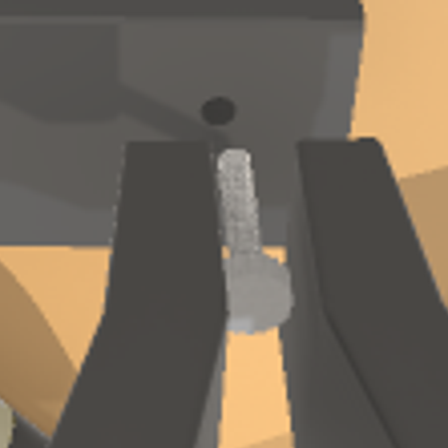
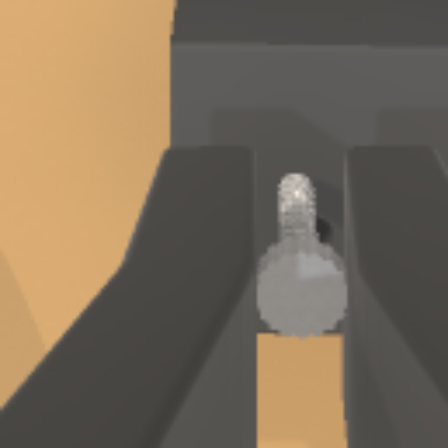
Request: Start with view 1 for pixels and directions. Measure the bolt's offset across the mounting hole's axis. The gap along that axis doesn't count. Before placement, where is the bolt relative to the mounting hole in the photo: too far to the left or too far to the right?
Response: It's too far to the right.
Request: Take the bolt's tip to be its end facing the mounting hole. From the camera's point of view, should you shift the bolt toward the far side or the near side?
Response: The near side
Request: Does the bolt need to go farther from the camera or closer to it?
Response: Closer to the camera, by 5.0 mm.
